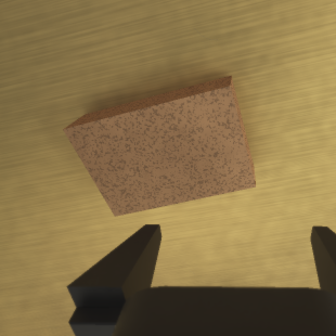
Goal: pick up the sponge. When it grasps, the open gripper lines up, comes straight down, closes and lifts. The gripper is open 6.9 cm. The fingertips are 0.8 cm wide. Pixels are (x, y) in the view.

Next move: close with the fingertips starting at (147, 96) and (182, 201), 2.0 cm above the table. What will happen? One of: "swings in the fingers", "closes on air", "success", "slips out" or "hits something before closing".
success
